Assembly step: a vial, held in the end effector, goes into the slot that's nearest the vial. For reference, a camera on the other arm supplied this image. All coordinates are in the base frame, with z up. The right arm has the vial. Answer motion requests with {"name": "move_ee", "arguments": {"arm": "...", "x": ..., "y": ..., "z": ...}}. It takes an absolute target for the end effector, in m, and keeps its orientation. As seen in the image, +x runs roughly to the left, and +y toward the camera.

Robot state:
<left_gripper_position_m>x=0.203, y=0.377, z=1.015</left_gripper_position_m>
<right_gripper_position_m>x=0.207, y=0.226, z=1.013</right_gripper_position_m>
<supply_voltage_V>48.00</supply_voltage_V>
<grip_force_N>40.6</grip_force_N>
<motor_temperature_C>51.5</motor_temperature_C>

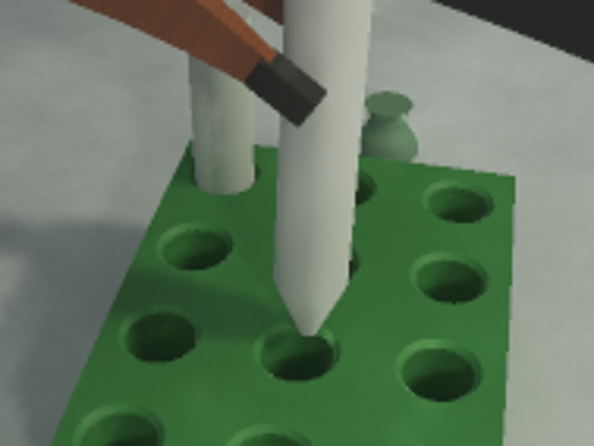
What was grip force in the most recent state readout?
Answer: 40.6 N
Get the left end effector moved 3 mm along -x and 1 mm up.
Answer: {"name": "move_ee", "arguments": {"arm": "left", "x": 0.200, "y": 0.377, "z": 1.016}}
